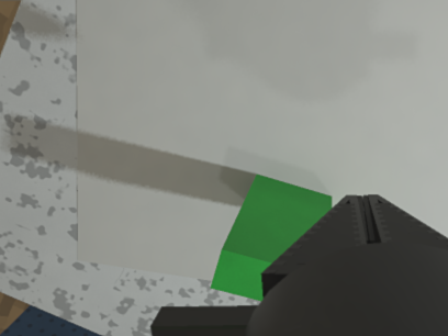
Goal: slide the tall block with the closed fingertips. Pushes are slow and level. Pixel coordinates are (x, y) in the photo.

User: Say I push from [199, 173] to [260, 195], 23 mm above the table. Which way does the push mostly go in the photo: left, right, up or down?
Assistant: right

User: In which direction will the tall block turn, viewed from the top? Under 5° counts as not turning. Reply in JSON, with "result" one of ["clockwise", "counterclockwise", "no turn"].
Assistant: {"result": "clockwise"}
